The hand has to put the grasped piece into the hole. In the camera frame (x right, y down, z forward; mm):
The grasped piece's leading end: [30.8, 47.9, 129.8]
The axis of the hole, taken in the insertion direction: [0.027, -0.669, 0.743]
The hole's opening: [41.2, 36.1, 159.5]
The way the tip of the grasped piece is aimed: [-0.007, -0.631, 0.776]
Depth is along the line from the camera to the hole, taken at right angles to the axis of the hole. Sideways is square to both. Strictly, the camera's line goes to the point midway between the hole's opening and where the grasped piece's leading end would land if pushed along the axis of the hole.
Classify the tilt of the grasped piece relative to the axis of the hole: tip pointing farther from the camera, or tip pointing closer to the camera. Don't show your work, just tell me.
Farther
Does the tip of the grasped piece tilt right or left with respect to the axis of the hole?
Left
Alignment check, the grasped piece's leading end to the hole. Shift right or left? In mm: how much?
Right, 6.4 mm
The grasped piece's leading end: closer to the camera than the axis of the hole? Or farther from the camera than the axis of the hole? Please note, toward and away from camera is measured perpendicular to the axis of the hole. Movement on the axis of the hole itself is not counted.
Closer
